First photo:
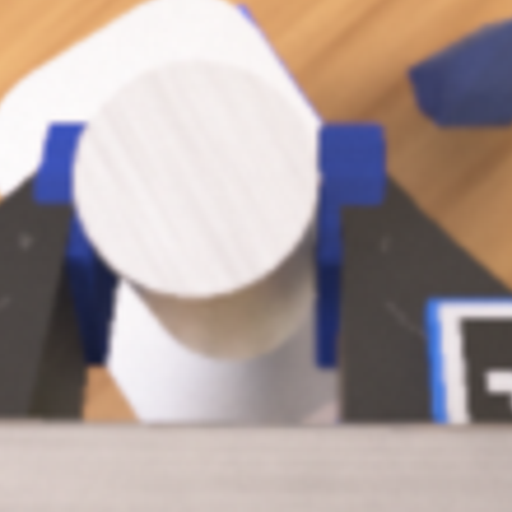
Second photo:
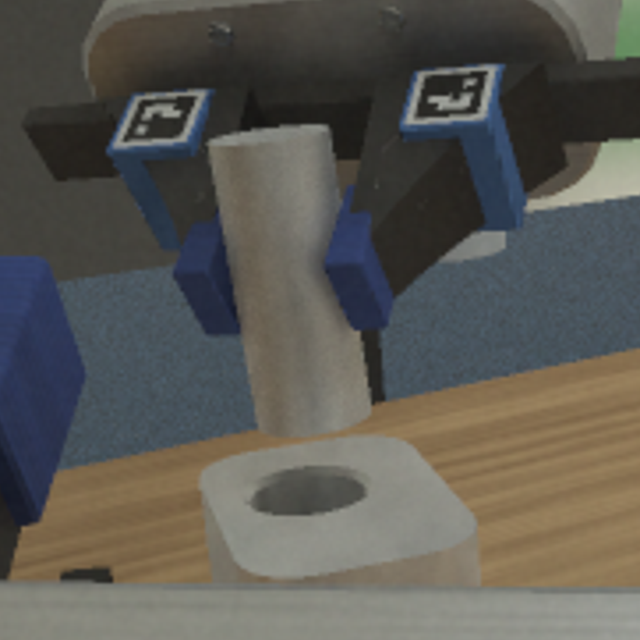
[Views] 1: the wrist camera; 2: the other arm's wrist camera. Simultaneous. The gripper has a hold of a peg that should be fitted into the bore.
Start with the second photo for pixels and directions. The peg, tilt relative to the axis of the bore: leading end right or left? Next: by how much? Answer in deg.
4° right

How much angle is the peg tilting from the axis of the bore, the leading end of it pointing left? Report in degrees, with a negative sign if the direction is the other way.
-4

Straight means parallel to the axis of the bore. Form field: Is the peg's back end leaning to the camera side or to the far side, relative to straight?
The back end leans 2° to the far side.

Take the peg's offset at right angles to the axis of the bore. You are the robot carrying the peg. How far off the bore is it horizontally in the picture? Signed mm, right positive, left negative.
+2.5 mm

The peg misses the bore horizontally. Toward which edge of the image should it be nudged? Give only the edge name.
left

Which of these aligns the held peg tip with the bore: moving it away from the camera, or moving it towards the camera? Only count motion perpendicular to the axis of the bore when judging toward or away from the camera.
Towards

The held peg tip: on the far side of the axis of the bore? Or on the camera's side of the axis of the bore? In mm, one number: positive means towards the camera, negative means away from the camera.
-6.3
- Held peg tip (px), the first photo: (230, 277)
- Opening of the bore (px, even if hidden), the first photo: (241, 242)
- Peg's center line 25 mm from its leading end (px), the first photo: (216, 237)
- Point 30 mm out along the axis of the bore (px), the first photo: (210, 190)
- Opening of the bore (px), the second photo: (308, 489)
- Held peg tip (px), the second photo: (315, 417)
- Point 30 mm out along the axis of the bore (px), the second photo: (292, 332)
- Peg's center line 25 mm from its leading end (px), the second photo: (293, 286)
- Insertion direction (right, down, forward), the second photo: [0.03, 0.94, 0.34]
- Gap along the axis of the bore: 11.6 mm
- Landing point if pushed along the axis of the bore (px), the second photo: (320, 476)
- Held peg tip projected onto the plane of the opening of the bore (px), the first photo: (241, 292)
